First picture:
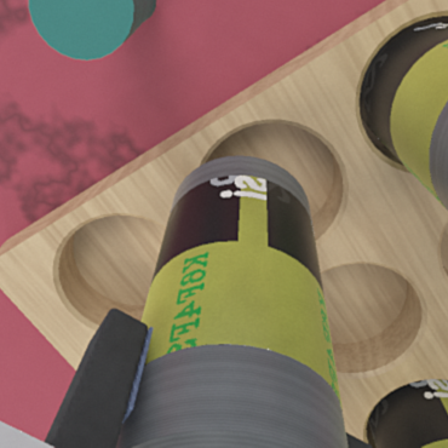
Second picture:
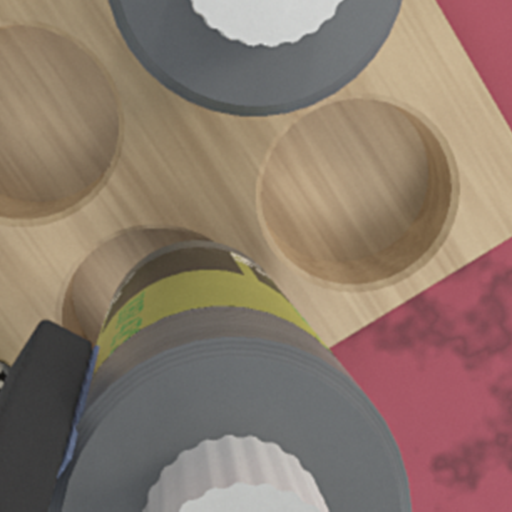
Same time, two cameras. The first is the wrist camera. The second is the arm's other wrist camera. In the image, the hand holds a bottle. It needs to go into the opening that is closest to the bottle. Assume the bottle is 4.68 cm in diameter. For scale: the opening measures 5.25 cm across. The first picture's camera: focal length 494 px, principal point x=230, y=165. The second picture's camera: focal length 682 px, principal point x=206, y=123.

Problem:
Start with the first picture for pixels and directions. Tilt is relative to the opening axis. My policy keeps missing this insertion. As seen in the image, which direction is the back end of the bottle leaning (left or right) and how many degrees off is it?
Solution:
Left, 3 degrees

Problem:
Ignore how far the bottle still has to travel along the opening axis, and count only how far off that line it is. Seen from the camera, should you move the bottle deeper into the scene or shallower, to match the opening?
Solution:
Shallower

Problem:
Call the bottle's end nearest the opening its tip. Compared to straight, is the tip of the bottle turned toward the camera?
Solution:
Yes

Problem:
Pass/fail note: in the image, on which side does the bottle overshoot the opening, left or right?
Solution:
Left

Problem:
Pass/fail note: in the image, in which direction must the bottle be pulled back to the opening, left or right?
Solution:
Right

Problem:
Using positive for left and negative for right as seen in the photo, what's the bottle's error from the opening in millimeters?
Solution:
+11.2 mm
